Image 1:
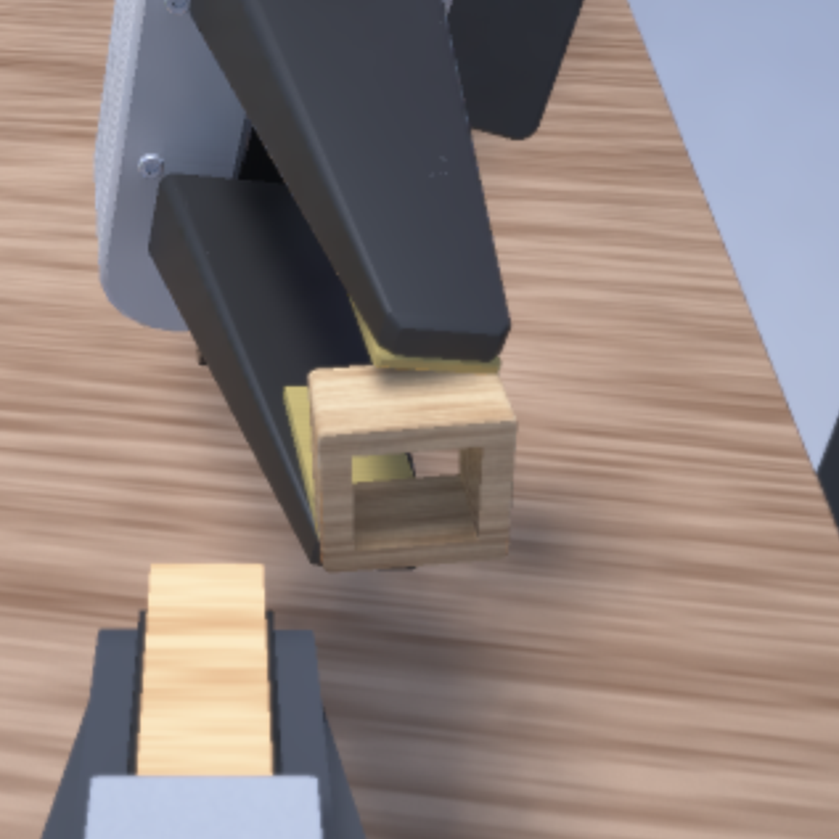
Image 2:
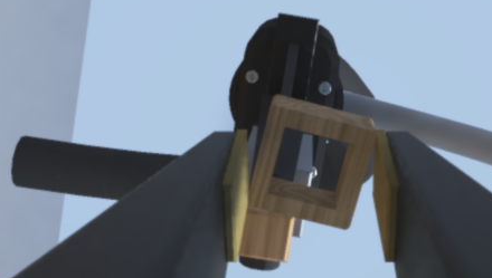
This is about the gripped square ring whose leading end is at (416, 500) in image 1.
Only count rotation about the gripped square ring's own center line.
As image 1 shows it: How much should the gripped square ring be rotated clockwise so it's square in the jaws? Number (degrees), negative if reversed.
15
